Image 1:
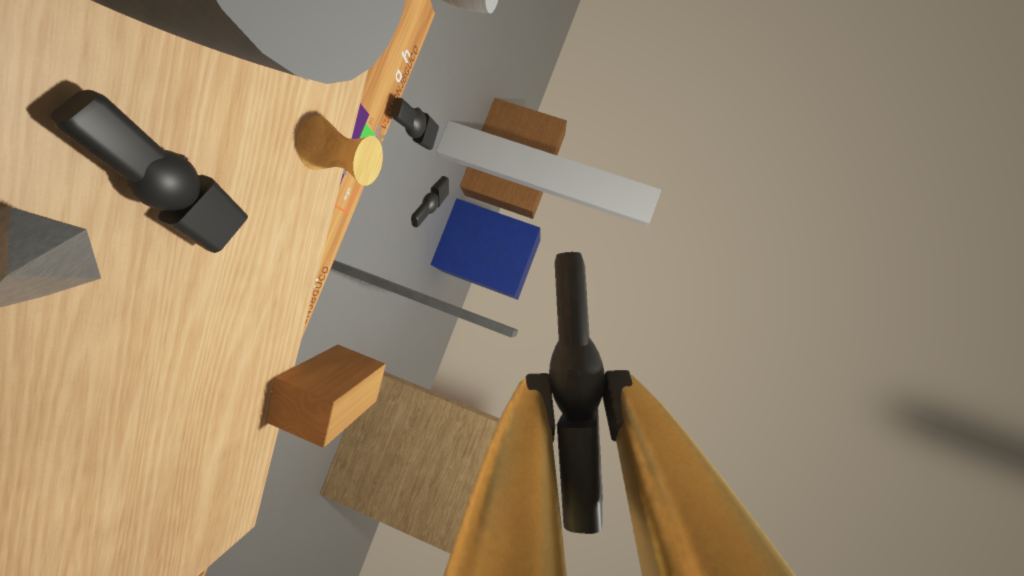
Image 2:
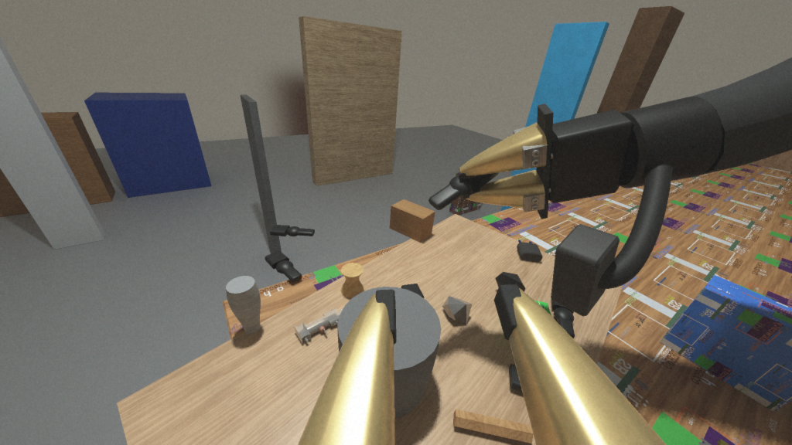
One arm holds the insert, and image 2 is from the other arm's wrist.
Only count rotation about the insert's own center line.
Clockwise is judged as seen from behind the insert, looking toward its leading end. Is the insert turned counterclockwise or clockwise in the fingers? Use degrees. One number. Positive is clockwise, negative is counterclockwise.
-13.1
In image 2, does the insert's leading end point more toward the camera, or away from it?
toward
